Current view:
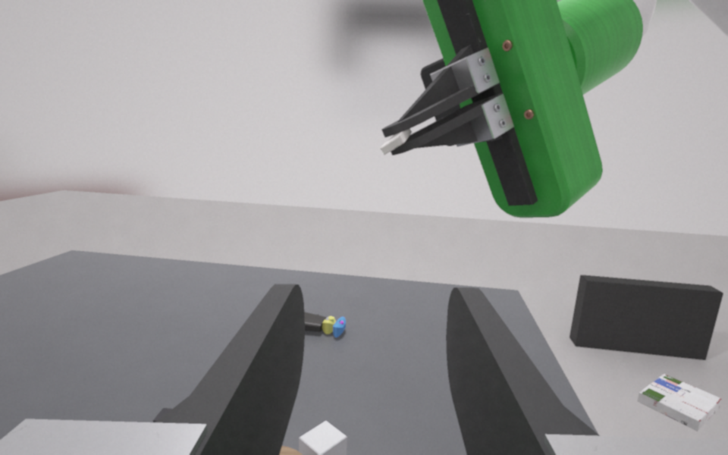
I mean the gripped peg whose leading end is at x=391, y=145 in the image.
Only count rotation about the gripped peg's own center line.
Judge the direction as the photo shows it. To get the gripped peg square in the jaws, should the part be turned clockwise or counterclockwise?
clockwise

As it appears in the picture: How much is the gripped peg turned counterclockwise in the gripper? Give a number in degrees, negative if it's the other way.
+10.2

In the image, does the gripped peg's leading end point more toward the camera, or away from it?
toward
